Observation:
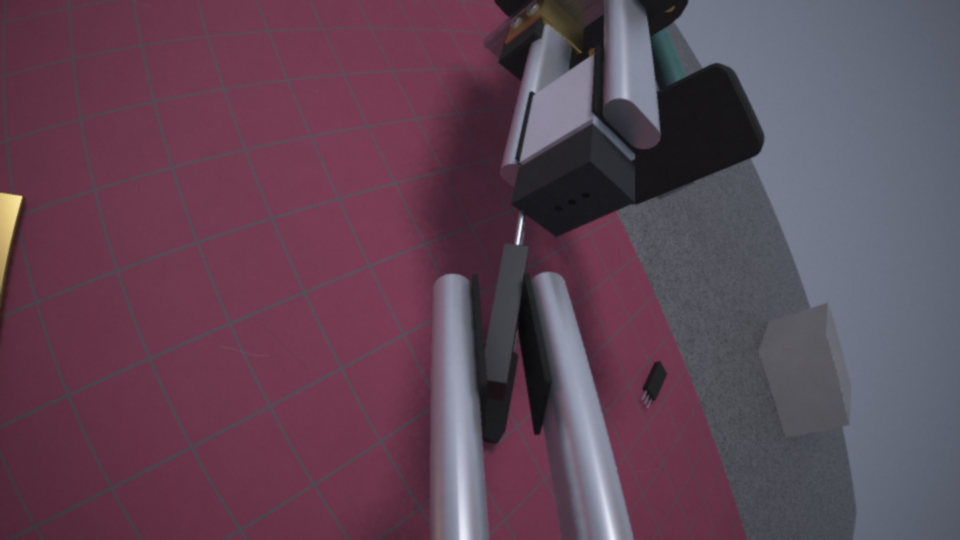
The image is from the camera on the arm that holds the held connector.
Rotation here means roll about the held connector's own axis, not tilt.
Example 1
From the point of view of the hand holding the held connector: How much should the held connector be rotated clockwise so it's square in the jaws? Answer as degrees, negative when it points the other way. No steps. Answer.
4

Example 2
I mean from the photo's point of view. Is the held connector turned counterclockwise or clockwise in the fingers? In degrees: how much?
4 degrees counterclockwise
